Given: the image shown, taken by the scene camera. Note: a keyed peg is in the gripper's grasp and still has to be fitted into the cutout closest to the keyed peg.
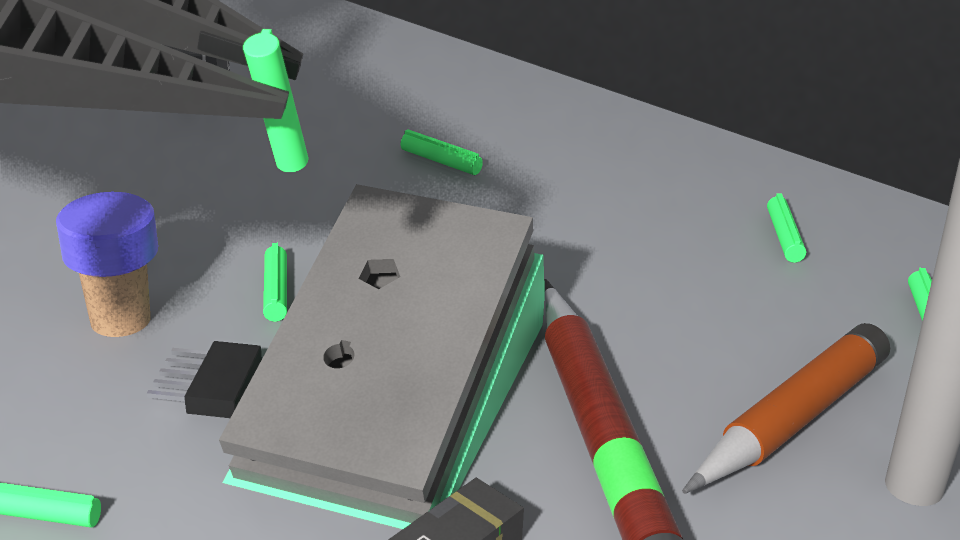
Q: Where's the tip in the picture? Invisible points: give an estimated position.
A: (292,161)
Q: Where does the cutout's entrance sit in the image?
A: (338,356)
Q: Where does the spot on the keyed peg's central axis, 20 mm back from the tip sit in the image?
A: (274,93)
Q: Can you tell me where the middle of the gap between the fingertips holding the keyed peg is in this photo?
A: (292,85)
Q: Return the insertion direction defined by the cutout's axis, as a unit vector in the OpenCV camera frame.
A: [0.06, 0.66, 0.75]
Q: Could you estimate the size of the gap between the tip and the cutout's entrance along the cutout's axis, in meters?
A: 0.0694
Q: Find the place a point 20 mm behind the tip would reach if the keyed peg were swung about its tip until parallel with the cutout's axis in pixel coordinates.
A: (275,90)
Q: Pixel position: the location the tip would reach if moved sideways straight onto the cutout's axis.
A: (293,161)
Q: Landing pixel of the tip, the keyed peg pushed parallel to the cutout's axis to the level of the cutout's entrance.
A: (338,355)
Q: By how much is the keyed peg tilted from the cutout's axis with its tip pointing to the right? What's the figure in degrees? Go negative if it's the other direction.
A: 1
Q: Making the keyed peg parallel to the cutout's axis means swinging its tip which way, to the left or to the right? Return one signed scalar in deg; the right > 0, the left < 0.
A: -1
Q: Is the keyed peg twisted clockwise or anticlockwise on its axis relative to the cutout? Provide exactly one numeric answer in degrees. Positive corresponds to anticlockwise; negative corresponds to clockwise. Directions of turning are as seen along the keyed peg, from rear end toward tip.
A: 9
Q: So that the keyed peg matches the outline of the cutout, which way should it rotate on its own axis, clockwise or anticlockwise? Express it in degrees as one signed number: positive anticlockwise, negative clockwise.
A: -9
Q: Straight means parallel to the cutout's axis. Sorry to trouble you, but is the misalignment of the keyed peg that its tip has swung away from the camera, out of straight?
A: Yes
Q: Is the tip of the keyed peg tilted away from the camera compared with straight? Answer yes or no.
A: yes
